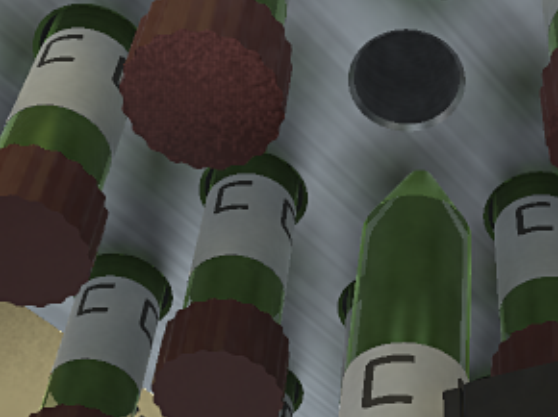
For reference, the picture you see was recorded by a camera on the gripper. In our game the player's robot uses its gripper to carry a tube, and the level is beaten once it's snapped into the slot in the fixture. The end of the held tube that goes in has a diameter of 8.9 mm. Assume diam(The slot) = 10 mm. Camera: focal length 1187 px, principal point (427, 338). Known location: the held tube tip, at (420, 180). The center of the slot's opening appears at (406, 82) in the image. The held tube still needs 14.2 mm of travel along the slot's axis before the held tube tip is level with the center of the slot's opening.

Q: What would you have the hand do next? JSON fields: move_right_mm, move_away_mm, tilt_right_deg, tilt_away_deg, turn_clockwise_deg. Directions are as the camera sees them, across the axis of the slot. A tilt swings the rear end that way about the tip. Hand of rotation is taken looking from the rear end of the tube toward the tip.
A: {"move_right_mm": -1.4, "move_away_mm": -0.9, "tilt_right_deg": 2, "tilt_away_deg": 0, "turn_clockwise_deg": 0}
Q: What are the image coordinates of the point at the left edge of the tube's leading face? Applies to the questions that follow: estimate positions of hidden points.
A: (407, 179)
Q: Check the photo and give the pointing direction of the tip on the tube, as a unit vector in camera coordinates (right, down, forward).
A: [0.04, -0.69, 0.72]
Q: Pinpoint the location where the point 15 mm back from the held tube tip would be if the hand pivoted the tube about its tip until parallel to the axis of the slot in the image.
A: (419, 296)
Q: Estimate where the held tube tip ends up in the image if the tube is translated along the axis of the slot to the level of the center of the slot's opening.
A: (421, 90)
